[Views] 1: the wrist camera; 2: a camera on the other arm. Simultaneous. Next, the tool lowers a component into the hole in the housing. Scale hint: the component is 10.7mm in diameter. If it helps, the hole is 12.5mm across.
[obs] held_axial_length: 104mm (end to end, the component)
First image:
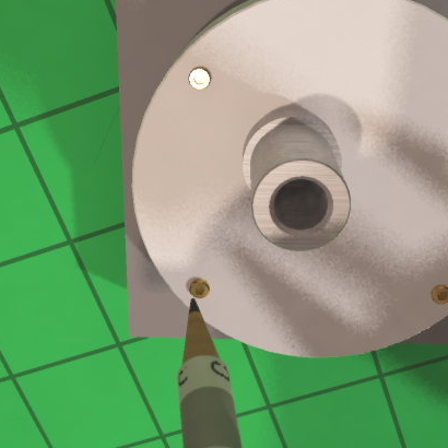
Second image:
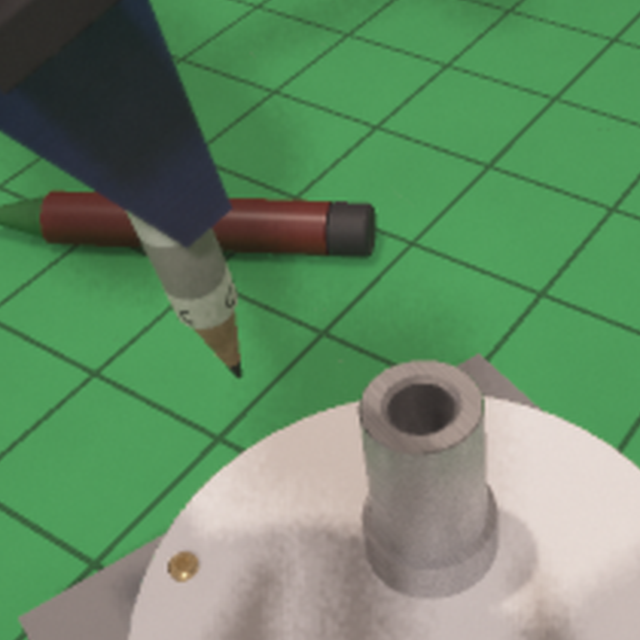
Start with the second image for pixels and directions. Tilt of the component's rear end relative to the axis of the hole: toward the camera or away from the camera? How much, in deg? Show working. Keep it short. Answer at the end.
Leading end at (239, 376)
30 mm back along its center line: (198, 283)
If it were straight, that would be at (212, 252)
The difference has a component of 25.0 px toward the camera
At about 3.92 px/mm, that's 25.0 / 3.92 = 6.4 mm
Its rear end leans asin(6.4 / 30) = 12° that way, so its leading end points away from the camera
Answer: 12 degrees toward

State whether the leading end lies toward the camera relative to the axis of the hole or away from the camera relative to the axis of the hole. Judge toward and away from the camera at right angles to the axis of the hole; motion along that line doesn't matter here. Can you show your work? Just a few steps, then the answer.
The second image: leading end at (239, 376), hole at (421, 404)
The first image: leading end at (192, 299), hole at (301, 206)
Let g be the gap along the axis, d the offset away from the second image's camera, and s the offset to the right in the second image
s ≈ -31.8 mm
In the second image it looks 7.7 mm out along the axis: 0.67 g + 0.74 d + 0.08 s = 7.7
In the first image it looks 16.2 mm out along the axis: 0.37 g - 0.61 d - 0.7 s = 16.2
Solving: g = 2.6 mm, d = 11.5 mm
Answer: away

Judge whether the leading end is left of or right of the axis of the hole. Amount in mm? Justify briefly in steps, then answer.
Leading end at (239, 376), hole at (421, 404)
Gap along the axis ≈ 2.6 mm
Pushed straight in, it lands at (241, 386)
Its miss has a component of 175.3 px left
Scale that way ≈ 5.51 px/mm
Offset = 175.3 / 5.51 = 31.8 mm
Answer: 31.8 mm left

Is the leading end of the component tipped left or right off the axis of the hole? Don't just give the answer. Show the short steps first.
Leading end at (239, 376)
30 mm back along its center line: (198, 283)
If it were straight, that would be at (212, 252)
The difference has a component of 16.4 px left
At about 6.12 px/mm, that's 16.4 / 6.12 = 2.7 mm
Its rear end leans asin(2.7 / 30) = 5° that way, so its leading end points right
Answer: right
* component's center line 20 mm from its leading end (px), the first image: (200, 359)
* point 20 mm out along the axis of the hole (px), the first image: (308, 242)
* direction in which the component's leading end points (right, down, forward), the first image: [-0.13, -0.52, 0.85]
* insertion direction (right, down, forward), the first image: [0.02, -0.36, 0.93]
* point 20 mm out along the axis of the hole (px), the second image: (415, 324)
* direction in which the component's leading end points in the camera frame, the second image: [0.10, 0.59, 0.80]
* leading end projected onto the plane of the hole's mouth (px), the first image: (193, 294)
